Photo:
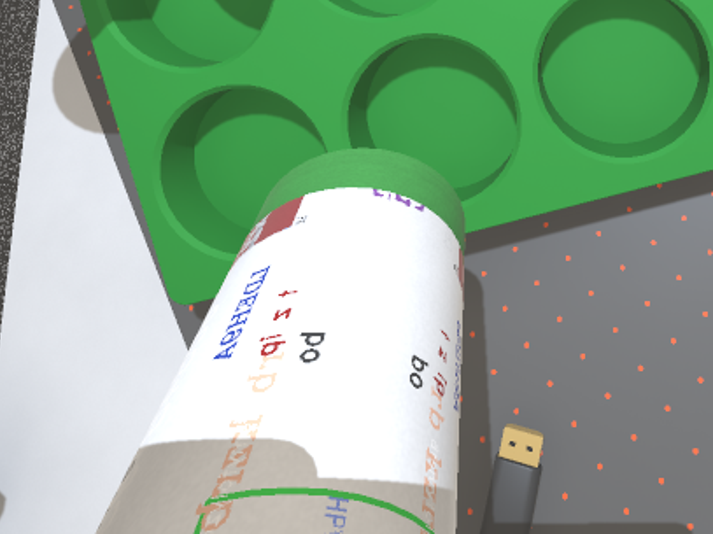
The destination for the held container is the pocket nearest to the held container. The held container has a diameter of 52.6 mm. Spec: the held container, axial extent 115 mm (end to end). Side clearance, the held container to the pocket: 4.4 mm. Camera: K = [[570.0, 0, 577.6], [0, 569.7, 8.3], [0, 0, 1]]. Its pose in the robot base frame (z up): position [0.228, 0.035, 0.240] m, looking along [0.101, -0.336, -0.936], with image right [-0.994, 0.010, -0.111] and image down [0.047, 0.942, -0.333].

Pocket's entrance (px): (430, 124)
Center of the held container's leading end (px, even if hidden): (367, 225)
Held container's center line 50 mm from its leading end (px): (319, 411)
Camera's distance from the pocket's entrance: 21.4 cm
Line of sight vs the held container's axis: 42°
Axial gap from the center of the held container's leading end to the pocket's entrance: 48.9 mm
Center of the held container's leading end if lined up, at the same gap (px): (382, 168)
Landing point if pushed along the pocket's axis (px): (419, 167)
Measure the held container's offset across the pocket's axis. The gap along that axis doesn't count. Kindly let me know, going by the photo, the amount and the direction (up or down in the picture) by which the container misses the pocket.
Down, 15.6 mm
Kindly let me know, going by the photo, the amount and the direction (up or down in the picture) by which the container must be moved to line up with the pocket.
Up, 15.6 mm
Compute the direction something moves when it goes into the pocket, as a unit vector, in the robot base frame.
[0.09, -0.38, -0.92]
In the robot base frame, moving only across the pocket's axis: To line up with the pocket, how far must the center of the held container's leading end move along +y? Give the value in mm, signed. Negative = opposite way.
-14.4
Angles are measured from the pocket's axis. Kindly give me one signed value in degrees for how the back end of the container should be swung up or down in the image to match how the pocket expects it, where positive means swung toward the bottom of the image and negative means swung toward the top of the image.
-19°
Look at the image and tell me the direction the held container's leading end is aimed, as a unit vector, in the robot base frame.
[0.23, -0.66, -0.72]
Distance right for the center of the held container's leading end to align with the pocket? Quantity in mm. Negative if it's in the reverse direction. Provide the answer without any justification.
4.3
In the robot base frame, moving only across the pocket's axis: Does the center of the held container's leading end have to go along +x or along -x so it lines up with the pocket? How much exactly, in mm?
-x, 5.1 mm
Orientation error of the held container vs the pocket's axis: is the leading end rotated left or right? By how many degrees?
Left, 10°
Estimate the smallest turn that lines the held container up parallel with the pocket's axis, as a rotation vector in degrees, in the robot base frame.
[20, 9, -2]
